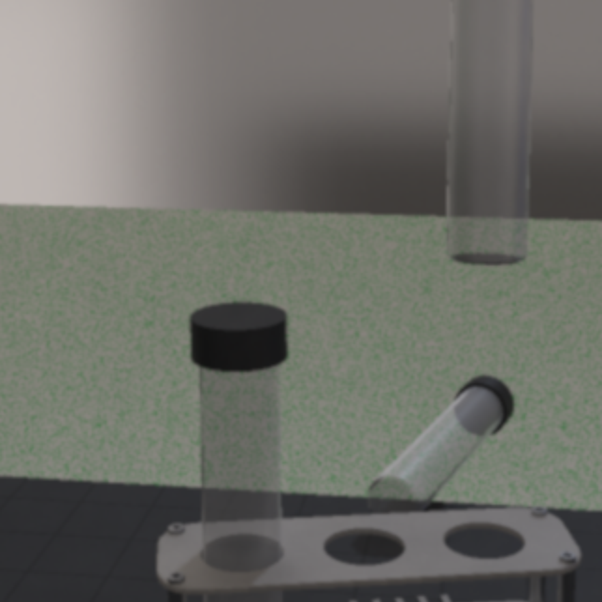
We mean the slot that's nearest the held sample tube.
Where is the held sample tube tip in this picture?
(486, 258)

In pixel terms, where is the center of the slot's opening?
(483, 540)

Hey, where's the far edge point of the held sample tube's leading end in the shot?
(486, 252)

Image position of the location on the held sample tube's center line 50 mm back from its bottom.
(490, 79)

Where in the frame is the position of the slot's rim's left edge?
(443, 537)

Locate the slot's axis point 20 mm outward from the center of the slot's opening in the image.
(485, 476)

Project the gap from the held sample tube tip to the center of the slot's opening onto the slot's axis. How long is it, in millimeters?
85.4 mm

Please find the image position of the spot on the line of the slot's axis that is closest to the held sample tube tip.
(490, 257)

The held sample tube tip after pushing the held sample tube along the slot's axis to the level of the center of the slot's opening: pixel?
(480, 543)

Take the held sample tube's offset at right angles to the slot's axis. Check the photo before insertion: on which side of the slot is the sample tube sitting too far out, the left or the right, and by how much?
The left, 1.1 mm

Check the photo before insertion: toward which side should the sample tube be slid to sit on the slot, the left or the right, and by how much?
The right, 1.1 mm

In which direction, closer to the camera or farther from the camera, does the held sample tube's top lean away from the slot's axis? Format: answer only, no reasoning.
Farther

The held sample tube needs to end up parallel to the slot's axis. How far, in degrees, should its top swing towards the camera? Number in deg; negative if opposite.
4

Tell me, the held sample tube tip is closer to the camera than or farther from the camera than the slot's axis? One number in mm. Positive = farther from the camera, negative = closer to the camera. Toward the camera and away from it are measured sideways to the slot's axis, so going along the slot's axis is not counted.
-2.0

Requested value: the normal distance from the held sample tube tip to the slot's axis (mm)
2.3 mm

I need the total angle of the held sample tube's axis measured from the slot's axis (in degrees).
4 deg
